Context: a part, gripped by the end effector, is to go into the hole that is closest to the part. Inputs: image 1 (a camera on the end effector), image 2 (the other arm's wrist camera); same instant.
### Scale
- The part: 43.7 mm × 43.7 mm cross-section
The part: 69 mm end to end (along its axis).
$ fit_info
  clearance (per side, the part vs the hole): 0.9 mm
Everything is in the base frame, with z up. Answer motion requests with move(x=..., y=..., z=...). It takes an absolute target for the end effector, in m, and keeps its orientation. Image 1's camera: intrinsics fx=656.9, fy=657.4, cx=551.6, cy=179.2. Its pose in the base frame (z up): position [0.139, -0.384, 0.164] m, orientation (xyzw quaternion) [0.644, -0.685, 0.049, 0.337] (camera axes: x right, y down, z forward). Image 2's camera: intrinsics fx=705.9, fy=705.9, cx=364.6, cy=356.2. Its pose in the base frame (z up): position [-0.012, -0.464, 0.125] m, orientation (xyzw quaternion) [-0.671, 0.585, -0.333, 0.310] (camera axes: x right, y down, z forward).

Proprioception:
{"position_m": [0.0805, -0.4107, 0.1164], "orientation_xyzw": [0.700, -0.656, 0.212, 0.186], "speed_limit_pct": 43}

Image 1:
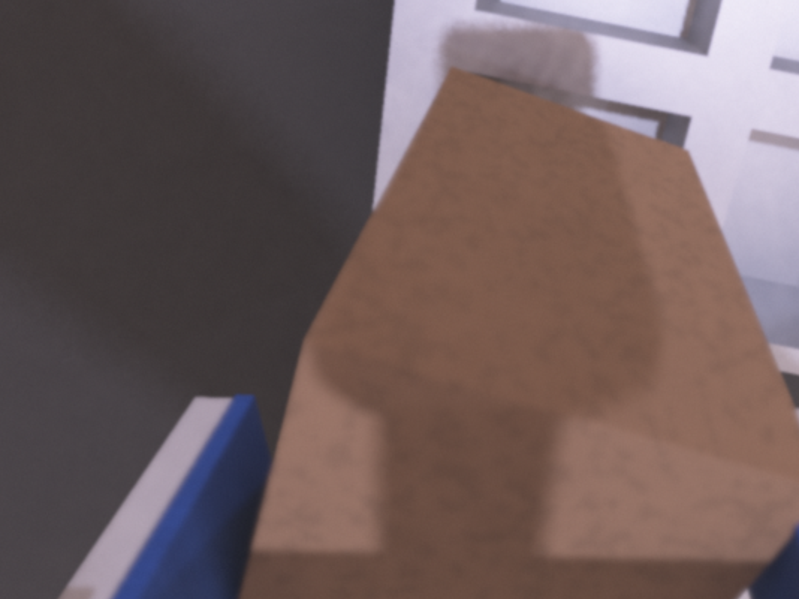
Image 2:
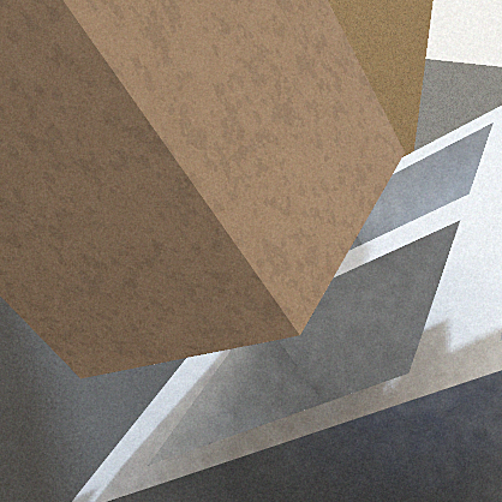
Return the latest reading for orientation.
[0.700, -0.656, 0.212, 0.186]
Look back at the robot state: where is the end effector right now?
[0.0805, -0.4107, 0.1164]
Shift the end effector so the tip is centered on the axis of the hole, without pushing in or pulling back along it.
move(x=0.0781, y=-0.4138, z=0.1189)
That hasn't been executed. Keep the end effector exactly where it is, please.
move(x=0.0805, y=-0.4107, z=0.1164)
